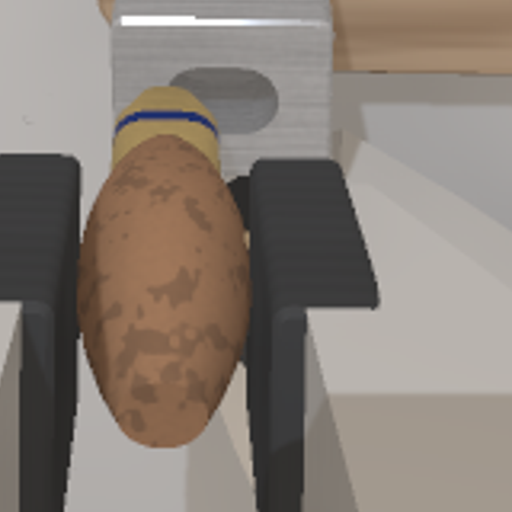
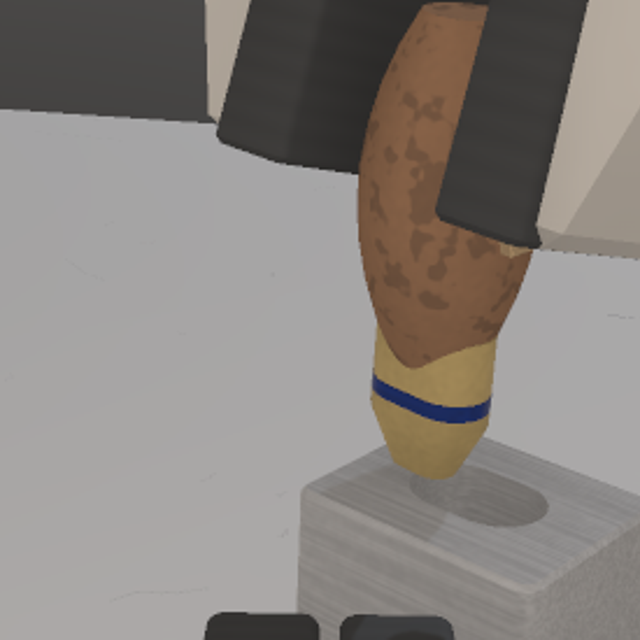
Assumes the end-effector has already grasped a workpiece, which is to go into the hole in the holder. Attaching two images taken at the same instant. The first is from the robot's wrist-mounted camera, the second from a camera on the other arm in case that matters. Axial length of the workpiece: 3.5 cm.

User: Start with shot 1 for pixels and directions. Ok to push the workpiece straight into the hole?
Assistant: Not yet. Tilt the workpiece's back end 2.6° to the left, pivoting on its tip. Shift the workpiece 0.0052 m to the right. Then guide it straight in.
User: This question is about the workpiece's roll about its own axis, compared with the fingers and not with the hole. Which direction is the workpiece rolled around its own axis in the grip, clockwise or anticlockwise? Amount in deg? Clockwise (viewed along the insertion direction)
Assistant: 0.0°
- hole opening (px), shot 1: [221, 101]
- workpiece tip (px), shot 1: [166, 102]
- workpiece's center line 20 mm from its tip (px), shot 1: [164, 256]
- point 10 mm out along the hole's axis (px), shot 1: [219, 171]
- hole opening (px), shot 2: [478, 494]
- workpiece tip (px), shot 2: [424, 463]
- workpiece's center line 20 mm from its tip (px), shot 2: [447, 213]
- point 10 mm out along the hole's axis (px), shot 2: [485, 366]
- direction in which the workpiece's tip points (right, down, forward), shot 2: [-0.07, 0.97, 0.23]
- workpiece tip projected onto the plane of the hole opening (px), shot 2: [423, 470]
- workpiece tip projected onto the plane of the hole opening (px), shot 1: [166, 98]
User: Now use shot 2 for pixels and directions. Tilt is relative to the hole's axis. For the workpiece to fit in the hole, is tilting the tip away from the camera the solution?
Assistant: No
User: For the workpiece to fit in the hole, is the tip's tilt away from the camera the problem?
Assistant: Yes
